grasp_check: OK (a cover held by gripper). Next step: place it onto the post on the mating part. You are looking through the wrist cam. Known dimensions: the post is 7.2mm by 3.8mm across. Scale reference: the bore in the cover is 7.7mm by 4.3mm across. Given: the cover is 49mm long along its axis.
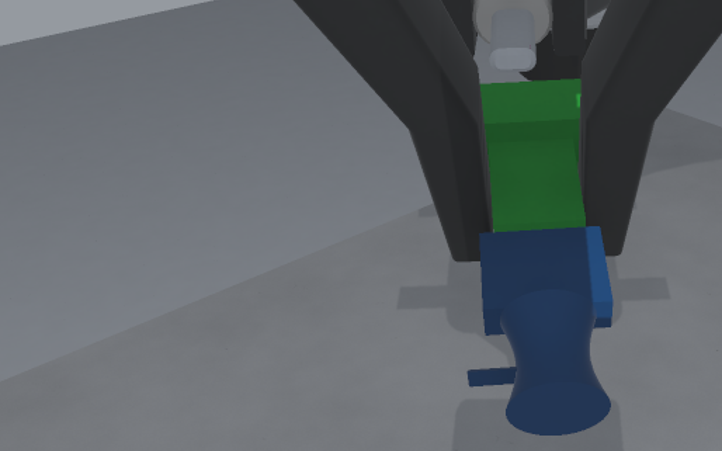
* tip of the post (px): (512, 62)
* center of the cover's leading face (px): (526, 119)
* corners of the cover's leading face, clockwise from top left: (465, 83), (584, 77), (582, 153), (472, 159)
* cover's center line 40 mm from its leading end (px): (550, 340)
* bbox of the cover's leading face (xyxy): [465, 77, 584, 159]
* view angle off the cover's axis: 36°
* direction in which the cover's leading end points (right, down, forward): [-0.09, -0.76, 0.64]
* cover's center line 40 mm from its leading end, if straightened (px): (531, 296)
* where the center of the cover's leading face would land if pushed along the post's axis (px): (525, 68)
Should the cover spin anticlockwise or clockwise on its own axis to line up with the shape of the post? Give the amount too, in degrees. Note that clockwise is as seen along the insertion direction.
0°
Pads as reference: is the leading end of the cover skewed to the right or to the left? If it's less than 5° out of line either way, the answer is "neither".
neither
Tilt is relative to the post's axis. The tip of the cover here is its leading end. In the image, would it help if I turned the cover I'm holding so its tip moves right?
Yes
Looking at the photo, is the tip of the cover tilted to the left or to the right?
To the left.
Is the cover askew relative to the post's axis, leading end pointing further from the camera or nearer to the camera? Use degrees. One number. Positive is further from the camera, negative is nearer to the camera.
-9
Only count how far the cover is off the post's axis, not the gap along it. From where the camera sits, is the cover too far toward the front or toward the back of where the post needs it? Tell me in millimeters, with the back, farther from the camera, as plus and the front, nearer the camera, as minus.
+1 mm
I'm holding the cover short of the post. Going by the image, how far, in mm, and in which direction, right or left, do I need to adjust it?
2 mm, left
